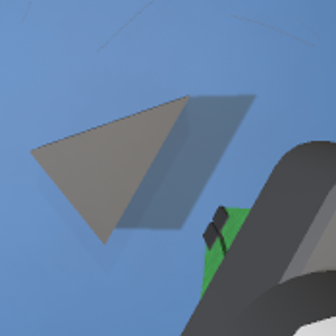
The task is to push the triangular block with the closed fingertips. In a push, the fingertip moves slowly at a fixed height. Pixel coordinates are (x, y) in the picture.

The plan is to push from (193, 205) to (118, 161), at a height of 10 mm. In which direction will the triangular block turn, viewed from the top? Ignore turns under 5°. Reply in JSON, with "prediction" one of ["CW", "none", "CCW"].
{"prediction": "none"}
